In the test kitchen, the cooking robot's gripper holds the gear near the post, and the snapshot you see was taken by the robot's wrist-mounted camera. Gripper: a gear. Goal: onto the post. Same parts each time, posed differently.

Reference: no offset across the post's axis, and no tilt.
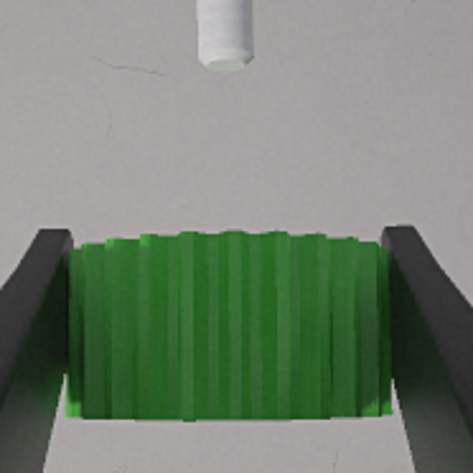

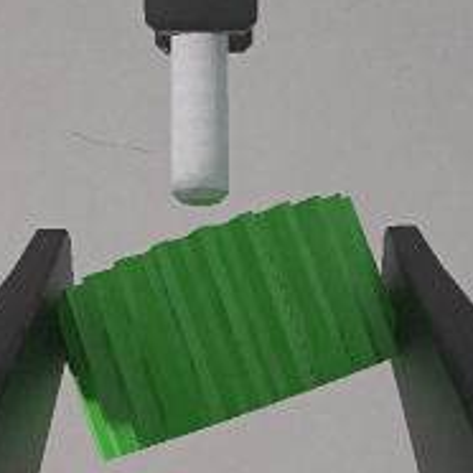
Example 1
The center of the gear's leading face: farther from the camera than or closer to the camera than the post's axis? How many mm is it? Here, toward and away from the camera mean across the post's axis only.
0.0 mm
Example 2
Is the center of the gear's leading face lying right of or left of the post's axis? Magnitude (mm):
0.1 mm right
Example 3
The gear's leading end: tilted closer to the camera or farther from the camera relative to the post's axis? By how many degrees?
1.2° farther
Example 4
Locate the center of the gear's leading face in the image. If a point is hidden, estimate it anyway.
(201, 257)
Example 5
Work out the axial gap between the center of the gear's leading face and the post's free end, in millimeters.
8.2

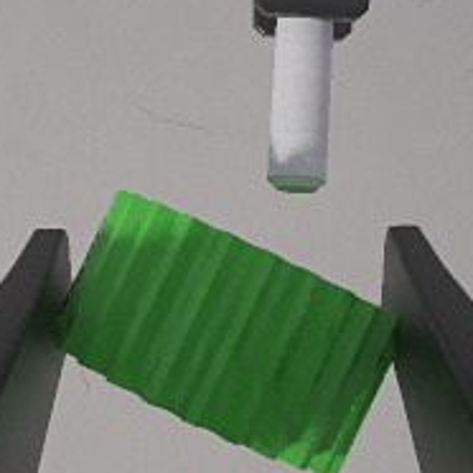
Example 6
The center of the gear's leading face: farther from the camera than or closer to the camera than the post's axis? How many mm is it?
2.6 mm farther
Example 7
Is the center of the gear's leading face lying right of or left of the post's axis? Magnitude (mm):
4.2 mm left
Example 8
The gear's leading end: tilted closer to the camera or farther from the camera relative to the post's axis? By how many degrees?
3.2° closer
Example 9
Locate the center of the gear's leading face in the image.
(262, 260)
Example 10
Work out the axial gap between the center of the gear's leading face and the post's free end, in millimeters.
10.2

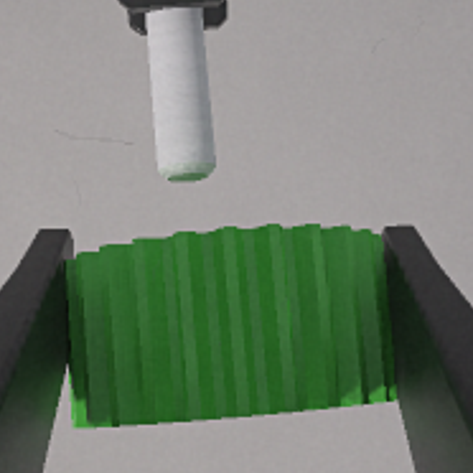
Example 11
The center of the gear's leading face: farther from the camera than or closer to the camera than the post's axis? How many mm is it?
2.8 mm farther
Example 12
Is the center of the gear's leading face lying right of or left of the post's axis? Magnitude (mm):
4.0 mm right
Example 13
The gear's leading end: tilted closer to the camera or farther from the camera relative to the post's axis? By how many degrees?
0.8° farther
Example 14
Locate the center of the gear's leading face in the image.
(222, 256)
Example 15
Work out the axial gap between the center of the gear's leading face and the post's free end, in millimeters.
11.5

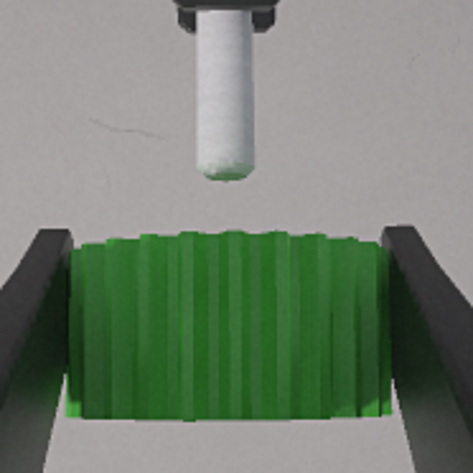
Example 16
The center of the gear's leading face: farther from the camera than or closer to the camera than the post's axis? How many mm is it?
0.0 mm
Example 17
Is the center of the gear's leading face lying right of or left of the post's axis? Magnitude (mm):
0.1 mm right
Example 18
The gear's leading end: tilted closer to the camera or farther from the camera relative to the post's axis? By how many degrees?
0.0°
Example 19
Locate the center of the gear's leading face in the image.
(228, 256)
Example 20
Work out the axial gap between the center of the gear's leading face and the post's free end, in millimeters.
11.9

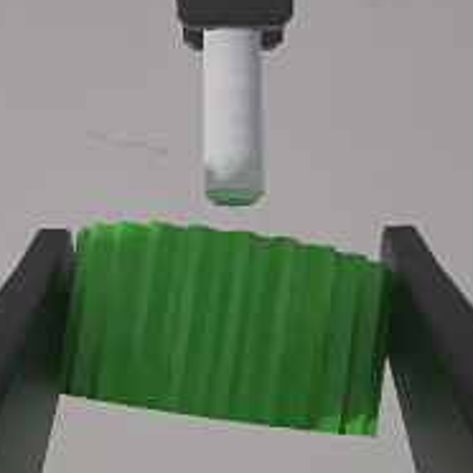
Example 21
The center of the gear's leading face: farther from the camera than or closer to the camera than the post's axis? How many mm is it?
4.4 mm farther
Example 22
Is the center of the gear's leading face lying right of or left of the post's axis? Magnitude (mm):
0.3 mm right
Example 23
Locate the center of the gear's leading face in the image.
(236, 256)
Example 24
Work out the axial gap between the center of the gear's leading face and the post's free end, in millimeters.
7.1

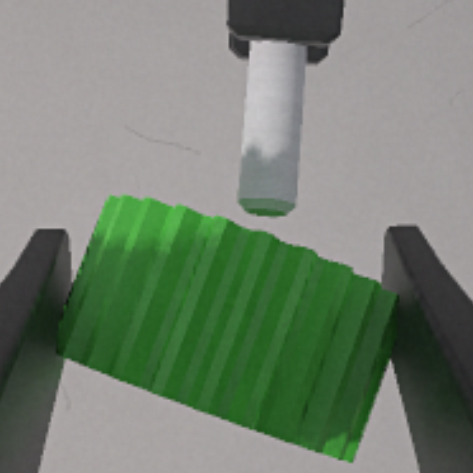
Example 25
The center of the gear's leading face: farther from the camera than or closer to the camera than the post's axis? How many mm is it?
1.9 mm farther
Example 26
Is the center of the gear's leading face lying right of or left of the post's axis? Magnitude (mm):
1.0 mm left
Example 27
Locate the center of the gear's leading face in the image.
(255, 257)
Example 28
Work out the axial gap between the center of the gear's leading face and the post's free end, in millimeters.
6.3

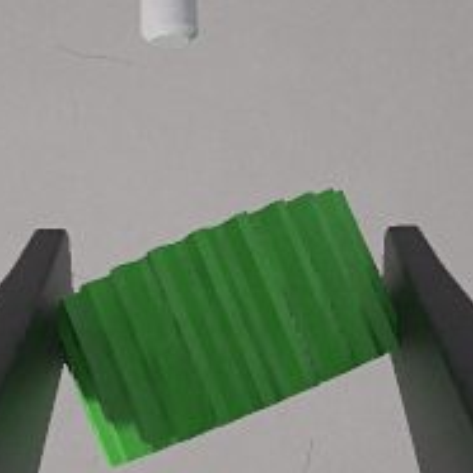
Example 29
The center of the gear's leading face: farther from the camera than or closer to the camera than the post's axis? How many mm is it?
2.8 mm farther
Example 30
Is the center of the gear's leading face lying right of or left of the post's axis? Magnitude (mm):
3.3 mm right
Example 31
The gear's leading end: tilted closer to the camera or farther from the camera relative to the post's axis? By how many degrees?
0.7° farther
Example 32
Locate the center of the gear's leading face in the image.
(196, 257)
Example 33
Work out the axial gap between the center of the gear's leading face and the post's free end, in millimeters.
32.5
